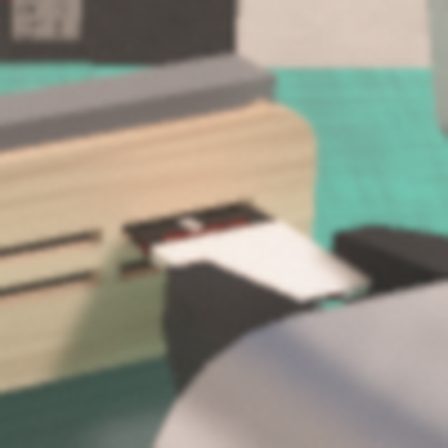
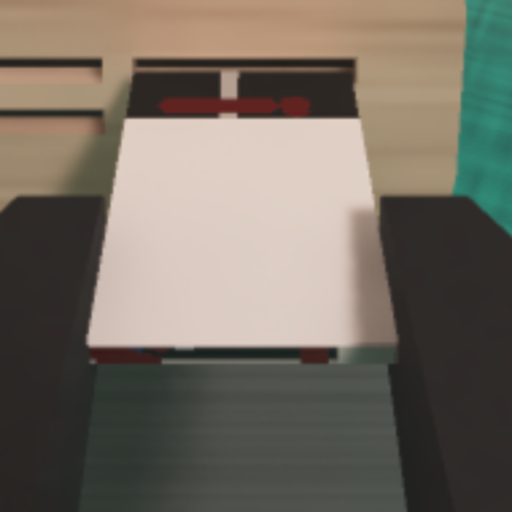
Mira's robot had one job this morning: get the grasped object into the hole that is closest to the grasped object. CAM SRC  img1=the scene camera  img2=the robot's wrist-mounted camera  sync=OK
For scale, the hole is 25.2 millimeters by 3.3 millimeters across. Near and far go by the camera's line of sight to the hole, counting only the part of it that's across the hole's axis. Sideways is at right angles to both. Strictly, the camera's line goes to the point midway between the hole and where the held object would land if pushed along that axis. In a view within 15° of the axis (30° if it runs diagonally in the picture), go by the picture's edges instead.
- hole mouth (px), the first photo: [187, 220]
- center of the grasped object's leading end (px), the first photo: [190, 223]
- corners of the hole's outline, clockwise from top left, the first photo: [120, 223], [254, 197], [253, 216], [120, 243]
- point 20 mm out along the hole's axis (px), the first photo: [257, 263]
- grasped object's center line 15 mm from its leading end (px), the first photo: [243, 259]
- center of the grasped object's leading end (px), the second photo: [242, 78]
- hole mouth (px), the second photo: [244, 70]
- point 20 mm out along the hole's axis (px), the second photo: [244, 208]
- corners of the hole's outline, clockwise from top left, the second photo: [132, 57], [357, 58], [356, 83], [132, 83]
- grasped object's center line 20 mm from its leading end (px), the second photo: [242, 227]
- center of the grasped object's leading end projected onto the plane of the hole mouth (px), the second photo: [242, 71]
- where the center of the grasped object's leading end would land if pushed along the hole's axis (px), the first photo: [186, 220]
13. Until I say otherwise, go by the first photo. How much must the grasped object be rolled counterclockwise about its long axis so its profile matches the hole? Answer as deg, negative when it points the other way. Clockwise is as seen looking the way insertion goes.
0
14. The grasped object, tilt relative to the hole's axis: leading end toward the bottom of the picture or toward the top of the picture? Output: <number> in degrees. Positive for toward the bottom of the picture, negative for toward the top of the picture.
-2
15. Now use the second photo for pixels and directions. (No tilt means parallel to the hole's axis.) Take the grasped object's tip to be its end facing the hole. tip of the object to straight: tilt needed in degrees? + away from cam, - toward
+2°
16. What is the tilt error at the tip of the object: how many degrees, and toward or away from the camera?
2° toward the camera
